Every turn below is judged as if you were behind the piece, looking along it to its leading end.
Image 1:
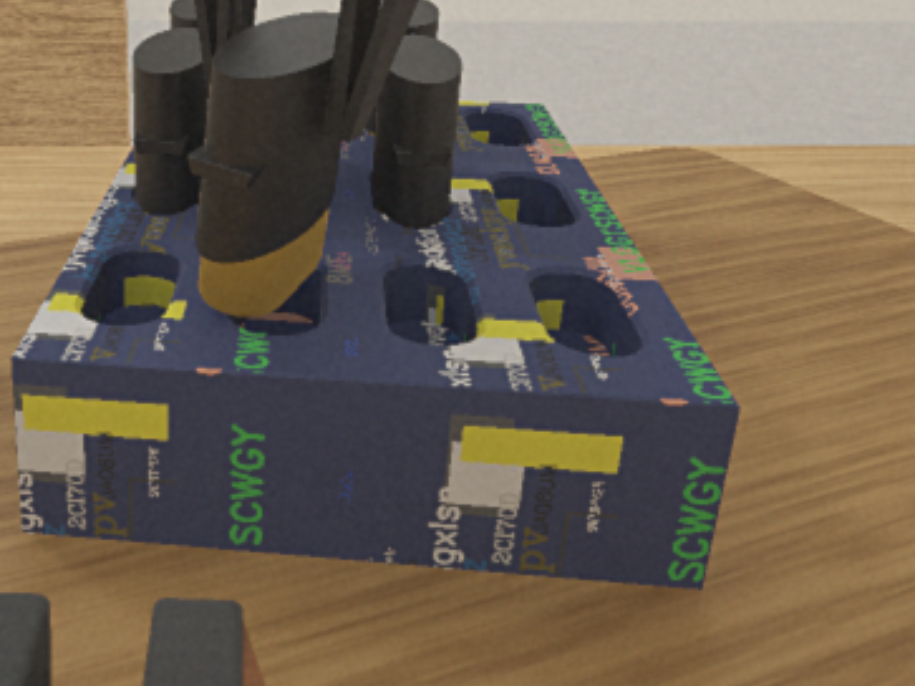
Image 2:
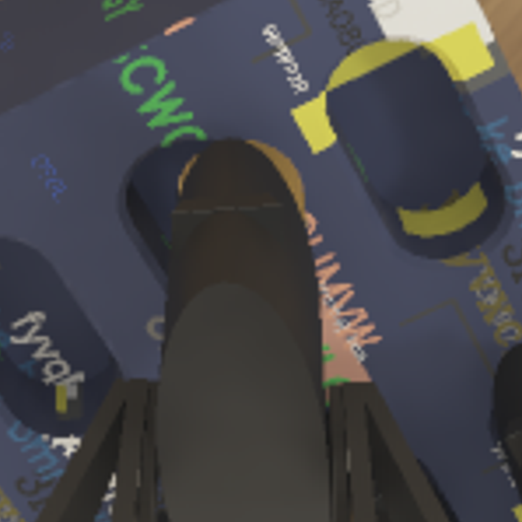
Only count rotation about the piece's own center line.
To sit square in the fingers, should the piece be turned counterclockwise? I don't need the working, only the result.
No
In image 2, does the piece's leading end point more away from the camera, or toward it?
Away
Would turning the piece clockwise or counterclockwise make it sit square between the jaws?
Clockwise
